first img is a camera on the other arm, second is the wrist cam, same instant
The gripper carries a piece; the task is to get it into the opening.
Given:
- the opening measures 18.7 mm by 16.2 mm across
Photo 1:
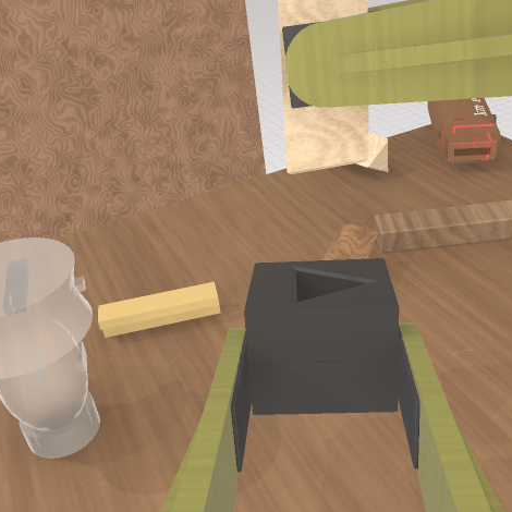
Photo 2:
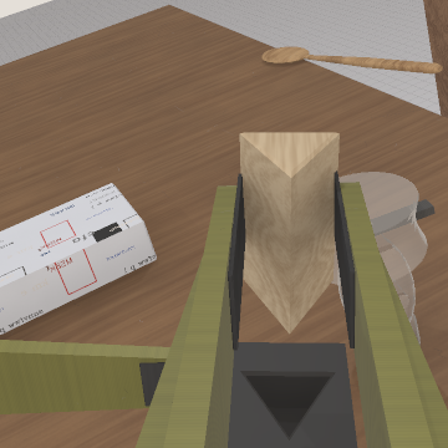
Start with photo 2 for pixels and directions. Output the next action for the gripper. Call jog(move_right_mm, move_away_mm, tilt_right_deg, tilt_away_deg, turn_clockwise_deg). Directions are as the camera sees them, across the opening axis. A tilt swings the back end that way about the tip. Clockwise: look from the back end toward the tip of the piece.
jog(0.0, 0.0, 0, 0, 0)
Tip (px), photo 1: (315, 164)
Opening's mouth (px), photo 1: (319, 282)
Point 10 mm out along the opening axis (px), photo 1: (318, 237)
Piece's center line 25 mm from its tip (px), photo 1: (310, 29)
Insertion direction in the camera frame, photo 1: [0.06, 0.93, 0.36]
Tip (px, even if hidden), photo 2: (288, 298)
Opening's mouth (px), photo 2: (288, 392)
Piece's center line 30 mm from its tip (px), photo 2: (289, 166)
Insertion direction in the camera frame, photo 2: [0.02, 0.89, 0.45]
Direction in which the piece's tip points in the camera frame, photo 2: [0.02, 0.89, 0.45]
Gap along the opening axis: 25 mm
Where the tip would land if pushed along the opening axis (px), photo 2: (288, 392)
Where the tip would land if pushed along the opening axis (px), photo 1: (319, 282)
